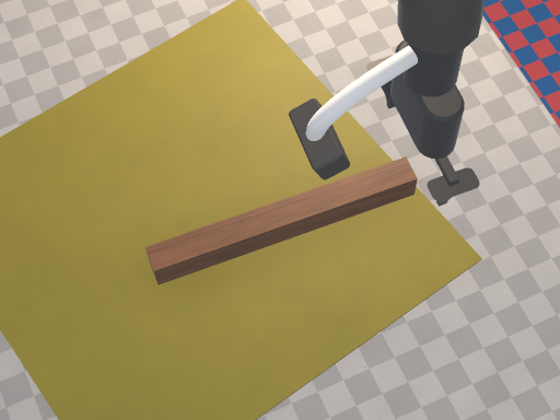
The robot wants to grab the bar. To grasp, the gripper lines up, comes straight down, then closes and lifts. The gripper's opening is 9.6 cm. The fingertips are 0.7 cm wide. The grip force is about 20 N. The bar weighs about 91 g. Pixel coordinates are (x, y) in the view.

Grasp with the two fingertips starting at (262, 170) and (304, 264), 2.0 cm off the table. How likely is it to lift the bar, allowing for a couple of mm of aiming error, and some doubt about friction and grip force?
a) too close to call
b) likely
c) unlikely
b
